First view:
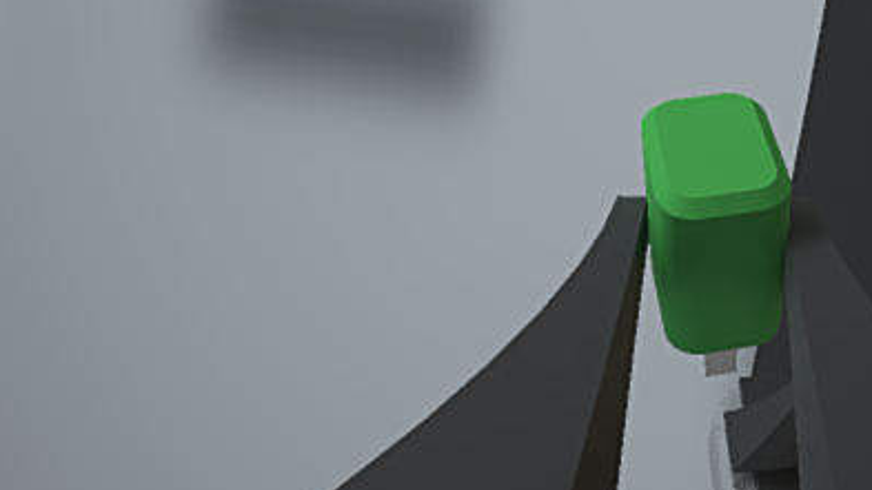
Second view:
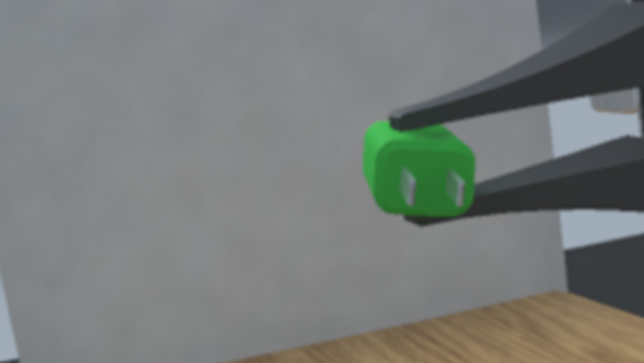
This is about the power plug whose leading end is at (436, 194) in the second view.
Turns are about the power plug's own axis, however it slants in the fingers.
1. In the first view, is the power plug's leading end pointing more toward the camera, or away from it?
away

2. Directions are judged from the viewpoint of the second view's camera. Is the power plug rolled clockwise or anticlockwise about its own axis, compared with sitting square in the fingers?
clockwise

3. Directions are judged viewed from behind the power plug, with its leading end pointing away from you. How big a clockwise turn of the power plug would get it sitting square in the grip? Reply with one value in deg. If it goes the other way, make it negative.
12

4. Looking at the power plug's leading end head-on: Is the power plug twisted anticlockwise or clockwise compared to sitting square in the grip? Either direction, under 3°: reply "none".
clockwise
